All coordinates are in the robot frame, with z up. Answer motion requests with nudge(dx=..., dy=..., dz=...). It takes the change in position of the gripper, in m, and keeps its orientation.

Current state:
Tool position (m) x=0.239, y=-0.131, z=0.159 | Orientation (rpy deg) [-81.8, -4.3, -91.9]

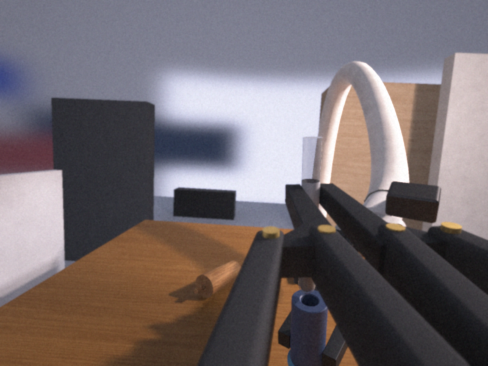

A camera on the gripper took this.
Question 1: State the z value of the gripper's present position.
0.159
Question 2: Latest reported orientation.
[-81.8, -4.3, -91.9]
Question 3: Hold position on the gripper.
nudge(dx=0.000, dy=0.000, dz=0.000)
